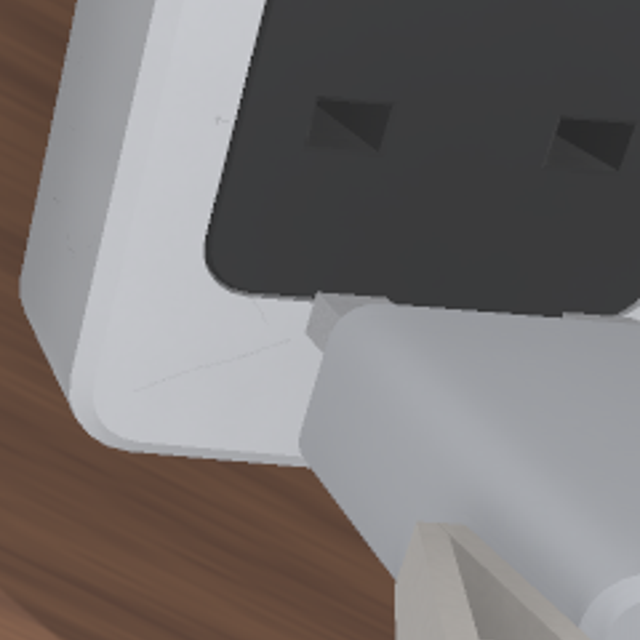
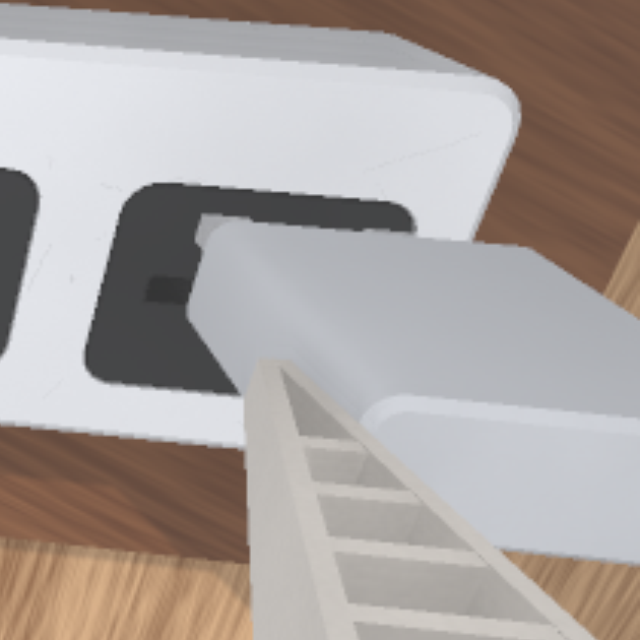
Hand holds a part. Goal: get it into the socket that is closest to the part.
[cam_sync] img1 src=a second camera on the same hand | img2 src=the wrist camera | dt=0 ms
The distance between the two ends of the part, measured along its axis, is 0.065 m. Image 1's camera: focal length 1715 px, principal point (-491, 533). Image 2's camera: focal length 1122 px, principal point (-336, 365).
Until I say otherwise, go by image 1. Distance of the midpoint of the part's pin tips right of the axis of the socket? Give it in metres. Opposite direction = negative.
-0.001

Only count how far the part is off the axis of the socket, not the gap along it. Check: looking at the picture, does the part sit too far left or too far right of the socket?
Too far left

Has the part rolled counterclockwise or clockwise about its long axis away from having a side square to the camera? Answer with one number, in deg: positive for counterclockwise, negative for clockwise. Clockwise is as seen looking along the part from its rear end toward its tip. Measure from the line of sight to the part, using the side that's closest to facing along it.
34

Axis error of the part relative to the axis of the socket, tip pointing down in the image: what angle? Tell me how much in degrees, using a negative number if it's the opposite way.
0

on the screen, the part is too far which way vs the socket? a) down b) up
a

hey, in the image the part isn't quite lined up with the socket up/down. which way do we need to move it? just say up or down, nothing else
up
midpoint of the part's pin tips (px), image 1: (465, 323)
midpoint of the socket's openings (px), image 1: (470, 136)
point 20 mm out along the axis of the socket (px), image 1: (565, 198)
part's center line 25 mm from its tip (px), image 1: (593, 436)
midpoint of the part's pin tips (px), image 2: (300, 235)
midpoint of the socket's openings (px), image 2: (242, 298)
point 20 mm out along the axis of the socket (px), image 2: (291, 356)
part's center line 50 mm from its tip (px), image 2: (488, 410)
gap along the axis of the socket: 0.011 m
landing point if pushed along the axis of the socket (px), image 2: (272, 209)
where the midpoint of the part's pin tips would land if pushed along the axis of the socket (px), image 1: (421, 284)
